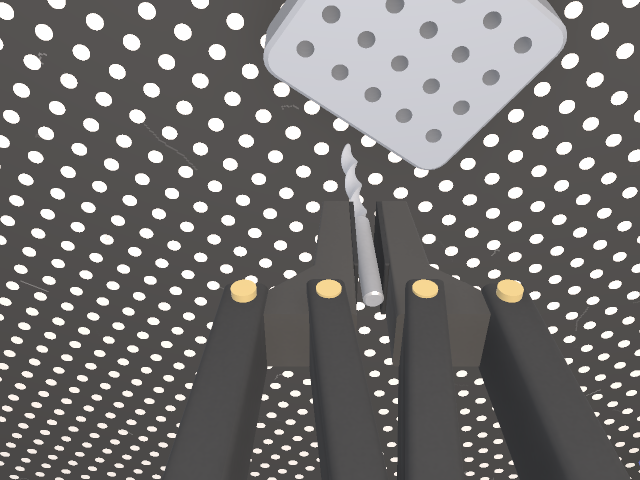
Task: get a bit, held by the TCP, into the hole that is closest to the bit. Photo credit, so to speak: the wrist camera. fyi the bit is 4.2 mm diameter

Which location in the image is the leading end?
(347, 150)

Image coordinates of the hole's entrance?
(339, 72)

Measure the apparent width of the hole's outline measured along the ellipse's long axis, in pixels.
17 px

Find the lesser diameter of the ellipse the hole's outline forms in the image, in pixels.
16 px

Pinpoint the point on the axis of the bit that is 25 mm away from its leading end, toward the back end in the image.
(357, 206)

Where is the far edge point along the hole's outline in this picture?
(340, 80)

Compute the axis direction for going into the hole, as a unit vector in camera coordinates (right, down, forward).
[0.00, -0.67, 0.74]

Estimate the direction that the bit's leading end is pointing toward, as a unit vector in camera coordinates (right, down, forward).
[-0.06, -0.65, 0.76]

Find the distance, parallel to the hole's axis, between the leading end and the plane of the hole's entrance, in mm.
39 mm

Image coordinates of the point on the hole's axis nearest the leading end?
(343, 143)

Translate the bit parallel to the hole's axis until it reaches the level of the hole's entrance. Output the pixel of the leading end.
(343, 79)

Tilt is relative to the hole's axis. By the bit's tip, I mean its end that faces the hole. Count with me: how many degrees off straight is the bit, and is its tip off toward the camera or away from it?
2 degrees, away from the camera.

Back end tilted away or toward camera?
toward

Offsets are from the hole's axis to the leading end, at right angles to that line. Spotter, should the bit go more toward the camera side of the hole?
Yes

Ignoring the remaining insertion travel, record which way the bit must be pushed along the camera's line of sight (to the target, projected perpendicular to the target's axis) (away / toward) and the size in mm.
Toward, 2 mm
